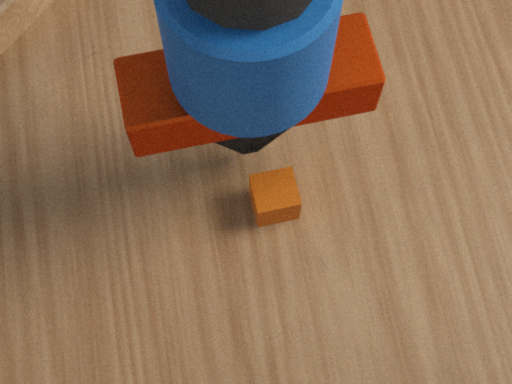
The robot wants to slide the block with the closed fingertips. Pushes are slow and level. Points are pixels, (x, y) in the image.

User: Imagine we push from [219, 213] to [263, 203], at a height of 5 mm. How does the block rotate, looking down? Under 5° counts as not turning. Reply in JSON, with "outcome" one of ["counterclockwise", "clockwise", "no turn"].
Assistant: {"outcome": "no turn"}
